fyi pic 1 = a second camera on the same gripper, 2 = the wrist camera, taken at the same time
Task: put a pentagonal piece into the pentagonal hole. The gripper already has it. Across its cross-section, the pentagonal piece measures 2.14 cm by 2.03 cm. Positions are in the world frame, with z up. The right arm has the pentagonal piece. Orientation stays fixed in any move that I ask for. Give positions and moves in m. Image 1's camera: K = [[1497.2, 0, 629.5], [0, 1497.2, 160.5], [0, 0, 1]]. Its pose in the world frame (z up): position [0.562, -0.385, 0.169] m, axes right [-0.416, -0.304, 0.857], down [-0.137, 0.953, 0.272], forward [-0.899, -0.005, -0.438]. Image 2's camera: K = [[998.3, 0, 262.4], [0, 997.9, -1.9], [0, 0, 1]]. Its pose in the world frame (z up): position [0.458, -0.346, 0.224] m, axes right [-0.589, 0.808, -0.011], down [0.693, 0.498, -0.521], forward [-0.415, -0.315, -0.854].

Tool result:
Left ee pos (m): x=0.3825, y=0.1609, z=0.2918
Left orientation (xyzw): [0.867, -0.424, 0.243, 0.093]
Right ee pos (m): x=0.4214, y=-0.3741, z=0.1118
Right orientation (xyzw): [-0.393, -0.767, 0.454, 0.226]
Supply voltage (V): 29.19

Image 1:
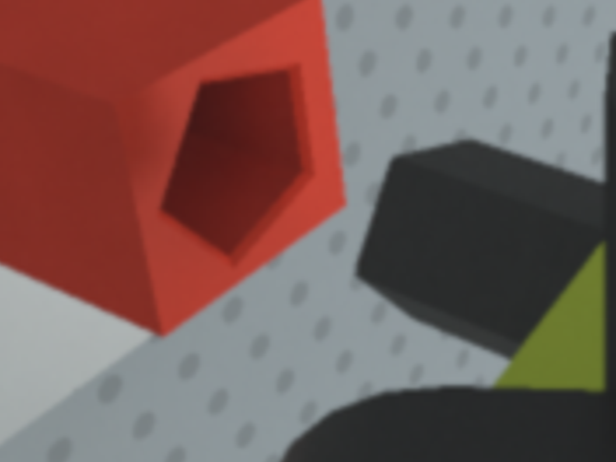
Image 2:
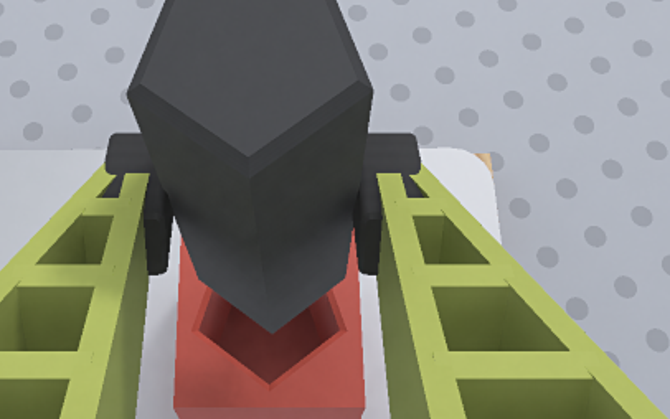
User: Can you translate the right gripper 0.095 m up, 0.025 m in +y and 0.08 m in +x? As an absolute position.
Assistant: x=0.5014, y=-0.3491, z=0.2068
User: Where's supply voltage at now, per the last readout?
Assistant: 29.19 V
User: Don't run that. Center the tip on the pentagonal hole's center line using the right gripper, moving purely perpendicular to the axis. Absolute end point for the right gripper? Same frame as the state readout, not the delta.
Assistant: x=0.4225, y=-0.3741, z=0.1118
